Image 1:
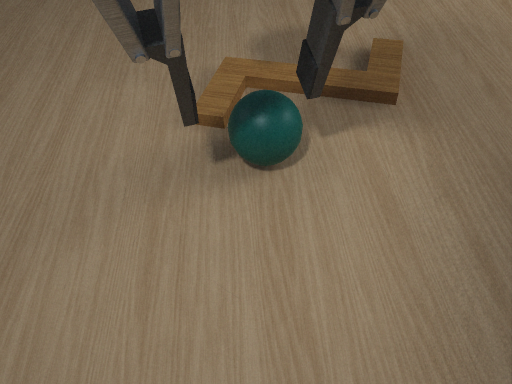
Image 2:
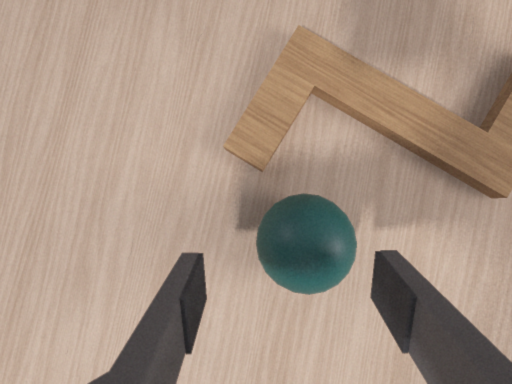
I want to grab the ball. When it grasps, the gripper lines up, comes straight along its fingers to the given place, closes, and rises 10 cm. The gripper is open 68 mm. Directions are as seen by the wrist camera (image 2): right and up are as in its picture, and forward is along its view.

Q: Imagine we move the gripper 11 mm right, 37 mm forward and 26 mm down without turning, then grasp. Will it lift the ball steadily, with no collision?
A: No
